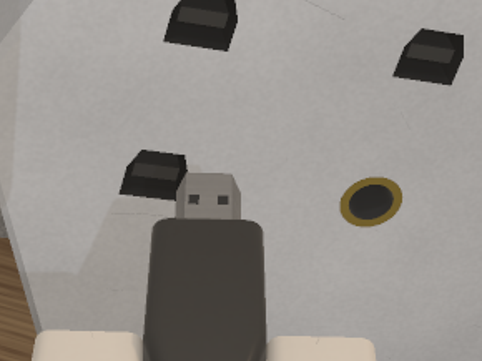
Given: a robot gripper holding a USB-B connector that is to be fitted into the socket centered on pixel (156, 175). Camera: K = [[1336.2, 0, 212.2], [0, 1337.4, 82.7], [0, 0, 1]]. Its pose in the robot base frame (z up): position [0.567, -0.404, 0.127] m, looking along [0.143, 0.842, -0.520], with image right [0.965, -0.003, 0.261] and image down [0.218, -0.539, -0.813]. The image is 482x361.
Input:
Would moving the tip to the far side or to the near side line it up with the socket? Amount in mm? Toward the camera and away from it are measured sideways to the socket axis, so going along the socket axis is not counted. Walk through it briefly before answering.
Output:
Tip at [208, 195], socket at [156, 175]
Gap along the axis ≈ 16.4 mm
Pushed straight in, it lands at [191, 118]
Its miss has a component of 49.0 px to the near side
Scale that way ≈ 5.79 px/mm
Offset = 49.0 / 5.79 = 8.5 mm
Answer: 8.5 mm to the far side
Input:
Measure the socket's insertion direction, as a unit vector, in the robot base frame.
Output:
[-0.14, 0.99, 0.00]
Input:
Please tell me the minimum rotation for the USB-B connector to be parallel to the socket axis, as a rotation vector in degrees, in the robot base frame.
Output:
[0, 0, 9]
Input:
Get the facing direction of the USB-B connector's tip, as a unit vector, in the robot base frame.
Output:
[0.02, 1.00, 0.00]
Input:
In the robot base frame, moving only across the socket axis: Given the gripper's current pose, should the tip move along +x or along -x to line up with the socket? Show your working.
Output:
Move right ≈ -6.2 mm, along [0.91, 0.13, 0.39]
Move to the far side ≈ 8.5 mm, along [0.39, 0.06, -0.92]
x: -6.2 × 0.91 + 8.5 × 0.39 = -2.3 mm
Answer: -x
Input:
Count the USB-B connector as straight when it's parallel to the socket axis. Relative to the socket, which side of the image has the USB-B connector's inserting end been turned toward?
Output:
Right
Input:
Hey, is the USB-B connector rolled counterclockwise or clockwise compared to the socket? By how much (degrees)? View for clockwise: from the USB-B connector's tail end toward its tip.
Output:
14 degrees counterclockwise
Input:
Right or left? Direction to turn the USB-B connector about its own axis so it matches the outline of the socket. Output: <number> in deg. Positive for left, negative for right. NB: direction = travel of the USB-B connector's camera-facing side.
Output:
-14
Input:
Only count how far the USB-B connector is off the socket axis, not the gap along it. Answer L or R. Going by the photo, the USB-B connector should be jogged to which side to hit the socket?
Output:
L
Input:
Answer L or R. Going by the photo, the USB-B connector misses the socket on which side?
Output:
R
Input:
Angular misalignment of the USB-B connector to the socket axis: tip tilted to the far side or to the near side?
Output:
far side
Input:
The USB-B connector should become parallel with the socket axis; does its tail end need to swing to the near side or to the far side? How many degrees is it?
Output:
4 degrees to the far side
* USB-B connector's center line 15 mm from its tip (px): [206, 274]
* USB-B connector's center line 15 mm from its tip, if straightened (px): [226, 277]
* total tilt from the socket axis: 9 degrees
